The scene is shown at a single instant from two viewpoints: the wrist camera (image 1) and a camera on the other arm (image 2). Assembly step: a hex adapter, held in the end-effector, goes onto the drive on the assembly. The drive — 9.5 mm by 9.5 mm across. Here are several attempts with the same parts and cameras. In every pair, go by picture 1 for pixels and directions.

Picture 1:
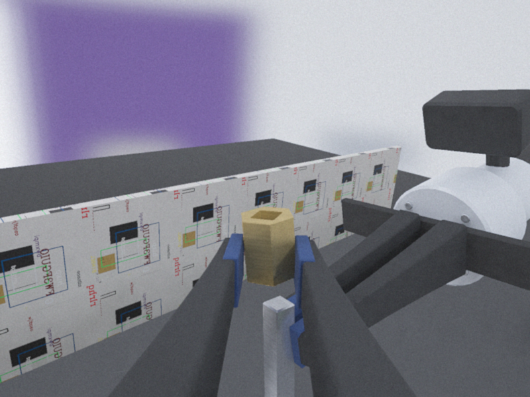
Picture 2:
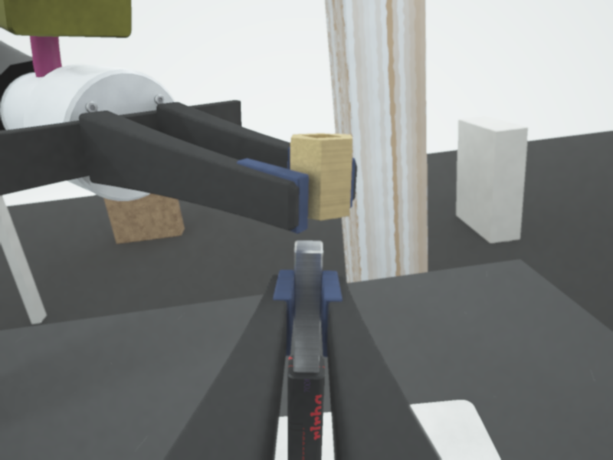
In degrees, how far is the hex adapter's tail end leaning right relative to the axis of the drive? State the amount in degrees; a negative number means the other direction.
-2.5
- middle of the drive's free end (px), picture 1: x=278, y=302

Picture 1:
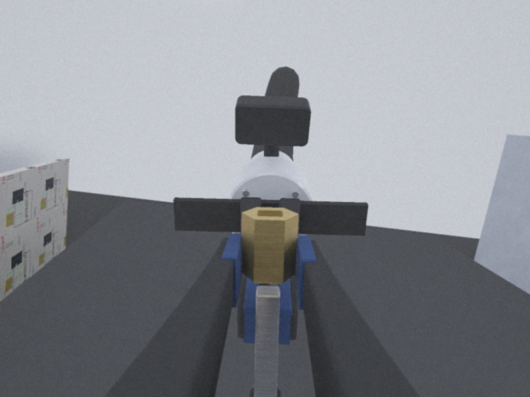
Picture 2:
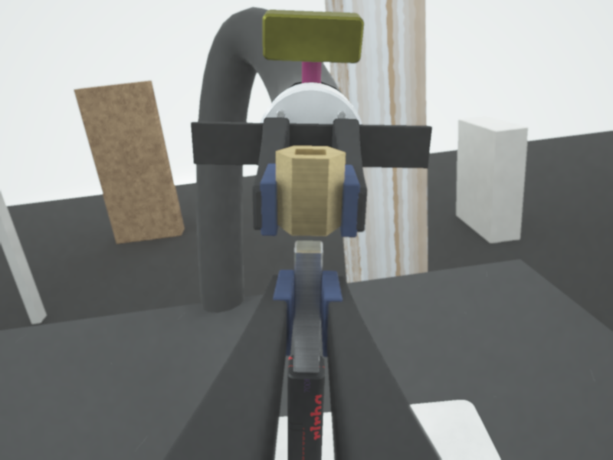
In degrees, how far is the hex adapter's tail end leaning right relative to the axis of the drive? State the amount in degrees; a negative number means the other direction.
0.0
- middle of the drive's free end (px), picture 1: x=268, y=290
